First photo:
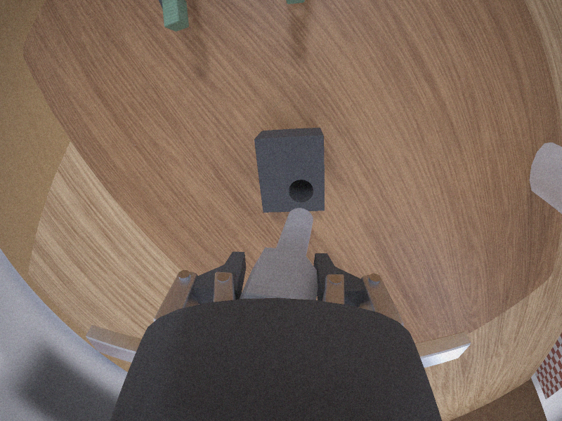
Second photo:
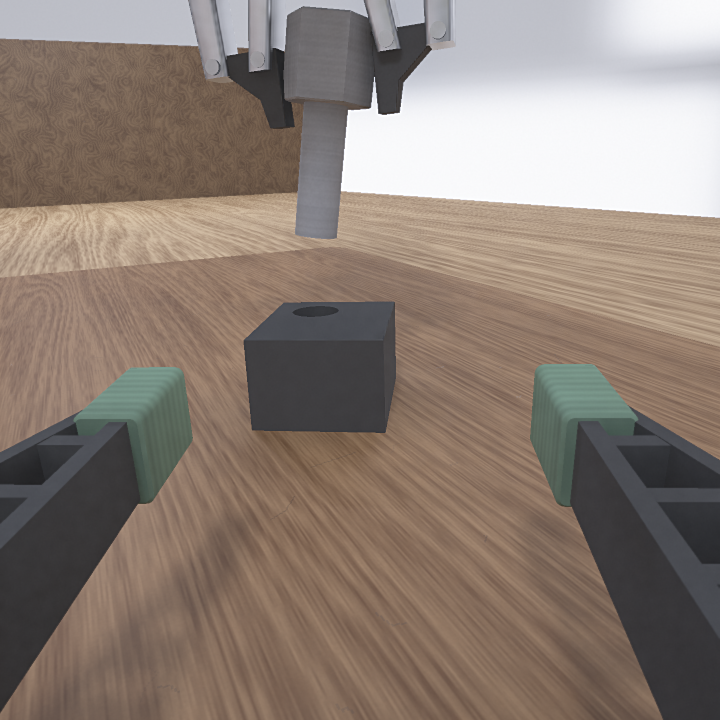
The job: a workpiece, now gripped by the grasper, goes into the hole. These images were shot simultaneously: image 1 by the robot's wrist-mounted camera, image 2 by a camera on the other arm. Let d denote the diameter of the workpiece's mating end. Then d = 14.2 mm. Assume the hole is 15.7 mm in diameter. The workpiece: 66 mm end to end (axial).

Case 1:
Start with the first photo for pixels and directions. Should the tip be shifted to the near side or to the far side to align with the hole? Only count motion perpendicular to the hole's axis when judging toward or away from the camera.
near side

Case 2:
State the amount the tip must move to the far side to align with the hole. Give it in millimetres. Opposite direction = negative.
-5.8

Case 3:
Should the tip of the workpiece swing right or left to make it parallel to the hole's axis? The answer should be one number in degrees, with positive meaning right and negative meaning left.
-8

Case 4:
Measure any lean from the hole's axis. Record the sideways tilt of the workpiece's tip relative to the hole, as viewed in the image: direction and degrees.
Right, 8°

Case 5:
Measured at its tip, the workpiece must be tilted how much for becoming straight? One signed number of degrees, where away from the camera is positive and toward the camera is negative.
+2°

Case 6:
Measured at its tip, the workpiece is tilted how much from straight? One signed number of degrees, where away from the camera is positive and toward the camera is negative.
-2°
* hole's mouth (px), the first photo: [301, 191]
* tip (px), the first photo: [300, 219]
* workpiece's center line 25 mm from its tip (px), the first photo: [292, 247]
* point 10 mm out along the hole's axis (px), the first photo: [300, 198]
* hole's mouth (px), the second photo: [315, 311]
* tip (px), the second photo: [315, 235]
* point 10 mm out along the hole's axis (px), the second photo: [314, 282]
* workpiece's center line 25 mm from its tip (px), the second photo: [322, 158]
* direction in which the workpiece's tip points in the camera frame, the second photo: [-0.10, 0.95, 0.30]
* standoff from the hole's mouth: 24.7 mm
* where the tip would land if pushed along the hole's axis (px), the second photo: [319, 307]
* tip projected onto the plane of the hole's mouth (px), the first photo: [300, 199]
